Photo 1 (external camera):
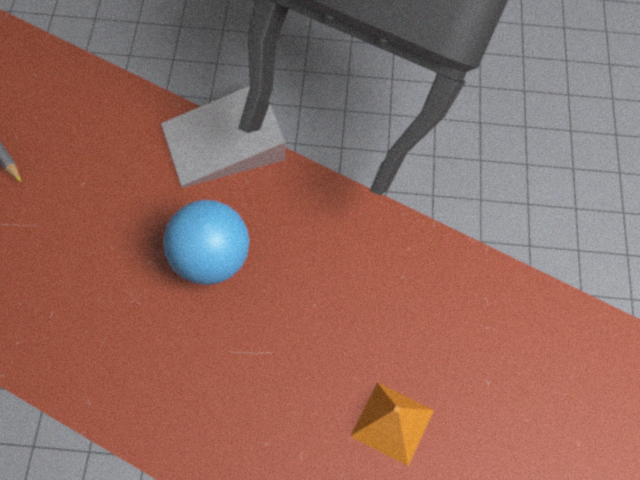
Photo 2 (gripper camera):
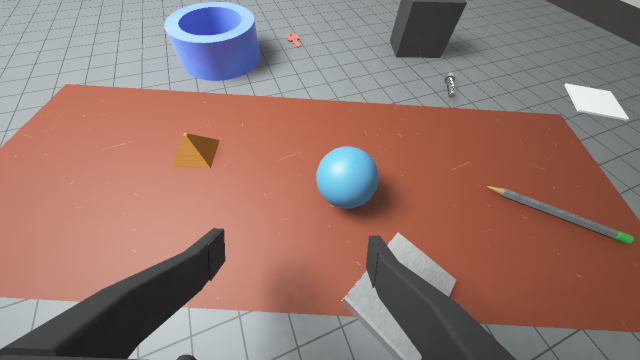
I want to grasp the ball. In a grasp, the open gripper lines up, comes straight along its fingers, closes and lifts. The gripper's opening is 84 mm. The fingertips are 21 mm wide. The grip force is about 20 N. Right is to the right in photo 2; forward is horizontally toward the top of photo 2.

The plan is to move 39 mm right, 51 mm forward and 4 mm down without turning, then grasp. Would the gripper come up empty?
Yes

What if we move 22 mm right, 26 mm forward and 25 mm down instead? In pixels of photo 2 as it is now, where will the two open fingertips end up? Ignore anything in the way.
[273, 221] and [386, 226]

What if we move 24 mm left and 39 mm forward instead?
[202, 186] and [326, 192]

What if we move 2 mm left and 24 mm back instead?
[212, 289] and [369, 296]

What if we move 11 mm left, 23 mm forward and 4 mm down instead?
[216, 212] and [345, 218]

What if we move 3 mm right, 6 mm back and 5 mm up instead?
[226, 252] and [376, 258]

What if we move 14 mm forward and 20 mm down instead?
[238, 233] and [359, 238]
